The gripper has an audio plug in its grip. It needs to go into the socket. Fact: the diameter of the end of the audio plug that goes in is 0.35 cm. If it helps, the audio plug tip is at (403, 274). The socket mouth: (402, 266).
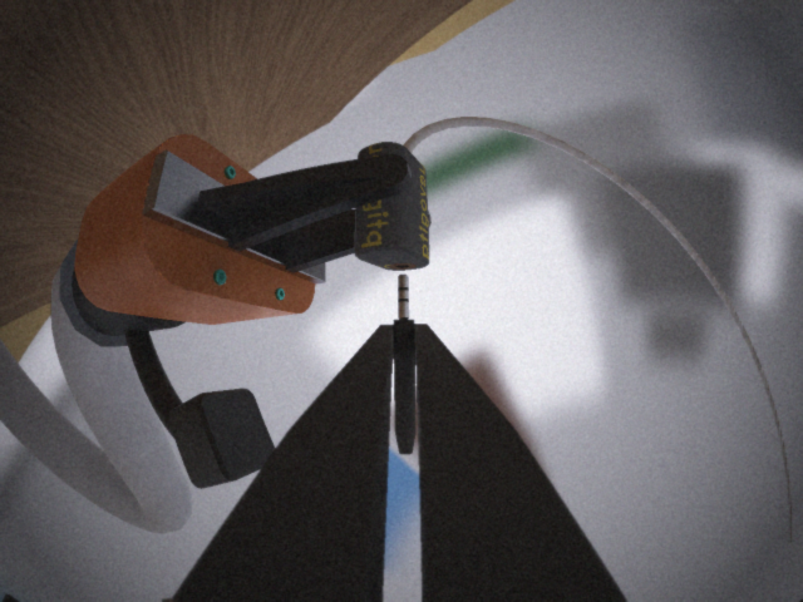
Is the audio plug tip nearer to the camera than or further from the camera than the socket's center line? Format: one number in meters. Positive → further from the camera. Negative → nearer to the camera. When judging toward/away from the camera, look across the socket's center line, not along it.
0.000

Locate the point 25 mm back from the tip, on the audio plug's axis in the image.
(404, 355)

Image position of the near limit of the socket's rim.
(402, 264)

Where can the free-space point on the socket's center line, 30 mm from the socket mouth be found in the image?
(404, 363)

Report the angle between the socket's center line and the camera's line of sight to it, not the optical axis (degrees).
77

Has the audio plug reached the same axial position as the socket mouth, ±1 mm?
no

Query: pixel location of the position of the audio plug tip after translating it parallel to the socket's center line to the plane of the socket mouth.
(402, 266)

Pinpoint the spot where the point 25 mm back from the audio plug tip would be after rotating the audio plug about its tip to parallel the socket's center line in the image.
(404, 355)

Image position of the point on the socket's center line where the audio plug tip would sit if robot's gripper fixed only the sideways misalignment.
(402, 274)
